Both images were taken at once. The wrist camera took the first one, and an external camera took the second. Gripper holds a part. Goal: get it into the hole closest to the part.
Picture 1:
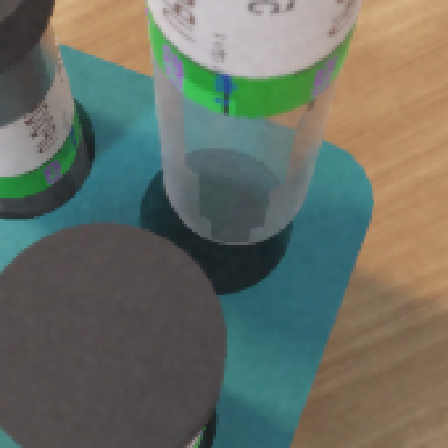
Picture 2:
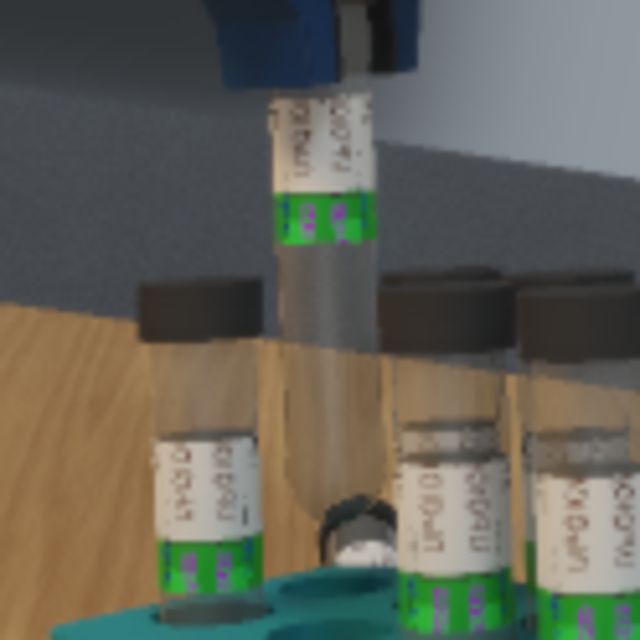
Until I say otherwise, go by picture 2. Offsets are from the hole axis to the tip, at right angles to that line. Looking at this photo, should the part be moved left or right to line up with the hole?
It should be moved left.

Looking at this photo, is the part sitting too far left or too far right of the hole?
It's sitting too far right.

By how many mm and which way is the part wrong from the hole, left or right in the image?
0.6 mm right

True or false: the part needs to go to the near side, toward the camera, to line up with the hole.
True
